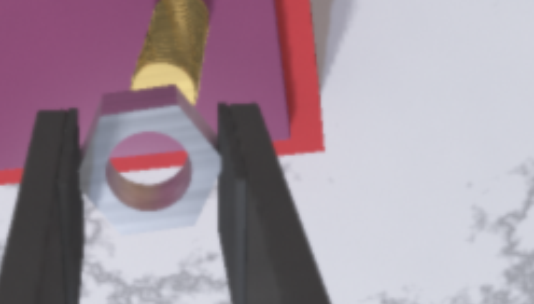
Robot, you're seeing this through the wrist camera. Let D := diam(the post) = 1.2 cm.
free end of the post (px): (163, 92)
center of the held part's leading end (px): (148, 146)
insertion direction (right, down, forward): [0.12, -0.49, 0.86]
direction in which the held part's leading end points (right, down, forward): [0.00, -0.40, 0.92]
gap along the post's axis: 20.9 mm
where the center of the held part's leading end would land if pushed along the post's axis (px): (161, 91)

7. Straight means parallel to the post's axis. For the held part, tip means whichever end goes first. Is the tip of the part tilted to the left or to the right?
The tip is tilted to the left.

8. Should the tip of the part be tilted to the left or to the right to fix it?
The tip should be tilted to the right.

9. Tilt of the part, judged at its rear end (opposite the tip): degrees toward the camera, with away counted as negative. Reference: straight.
7.1°

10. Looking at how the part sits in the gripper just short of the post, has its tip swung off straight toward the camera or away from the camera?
Its tip has swung 7.1° away from the camera.
